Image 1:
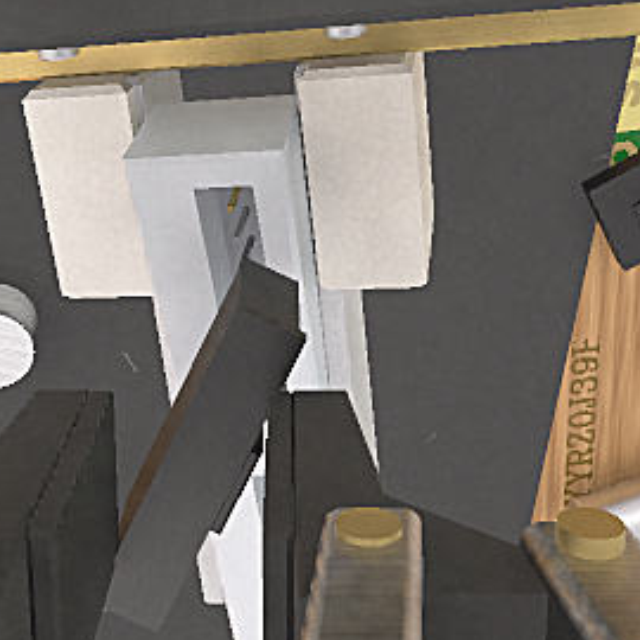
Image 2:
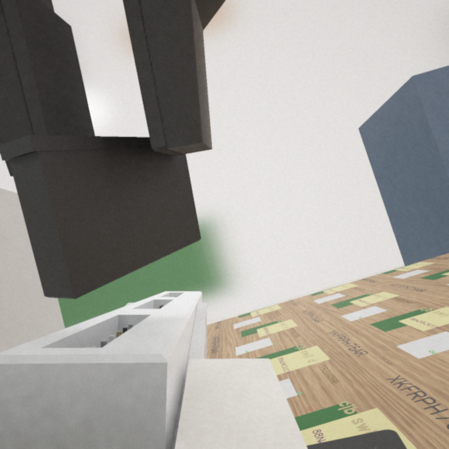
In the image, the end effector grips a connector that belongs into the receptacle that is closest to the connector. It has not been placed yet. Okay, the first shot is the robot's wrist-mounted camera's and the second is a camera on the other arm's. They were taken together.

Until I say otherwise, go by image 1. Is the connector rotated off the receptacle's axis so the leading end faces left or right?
Left

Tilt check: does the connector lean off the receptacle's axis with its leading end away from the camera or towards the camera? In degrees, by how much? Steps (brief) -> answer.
If it were straight, the connector would be seen about 41° from end-on
It's seen about 22° from end-on
Its tail end leans 41 - 22 = 19° towards the camera, so its leading end points away from the camera
Answer: Away, 19°

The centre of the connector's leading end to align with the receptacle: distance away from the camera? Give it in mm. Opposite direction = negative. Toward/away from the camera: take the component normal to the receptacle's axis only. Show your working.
Image 1: leading end at [211, 390], receptacle at [244, 304]
Image 2: leading end at [138, 263], receptacle at [112, 326]
Let g be the gap along the axis, d the offset away from image 1's camera, and s the offset to the right in image 1
s ≈ -0.8 mm
In image 1 it looks 10.5 mm out along the axis: 0.6 g + 0.8 d = 10.5
In image 2 it looks 10.8 mm out along the axis: 0.99 g + 0.11 d + 0.09 s = 10.8
Solving: g = 10.4 mm, d = 5.3 mm
Answer: -5.3

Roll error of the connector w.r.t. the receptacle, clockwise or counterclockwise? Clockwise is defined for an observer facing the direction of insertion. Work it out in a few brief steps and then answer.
Across its leading end, its midline runs from [185, 378] to [237, 401]
Matched to the receptacle, that would run from [182, 393] to [239, 386]
So it's rolled about 32° clockwise
Answer: Clockwise

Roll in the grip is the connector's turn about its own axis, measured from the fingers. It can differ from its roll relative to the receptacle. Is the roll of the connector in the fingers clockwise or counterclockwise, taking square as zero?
Clockwise
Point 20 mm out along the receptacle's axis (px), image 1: [211, 413]
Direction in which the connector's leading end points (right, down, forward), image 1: [0.00, -0.22, 0.98]
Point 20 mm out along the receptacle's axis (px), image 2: [118, 205]
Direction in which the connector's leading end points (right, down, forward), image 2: [0.16, 0.97, 0.15]
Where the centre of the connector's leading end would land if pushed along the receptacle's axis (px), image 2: [136, 322]
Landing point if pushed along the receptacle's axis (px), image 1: [228, 336]

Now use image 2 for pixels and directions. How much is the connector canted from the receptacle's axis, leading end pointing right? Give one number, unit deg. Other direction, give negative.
+14

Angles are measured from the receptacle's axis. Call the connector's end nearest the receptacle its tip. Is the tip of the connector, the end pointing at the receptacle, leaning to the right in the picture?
Yes
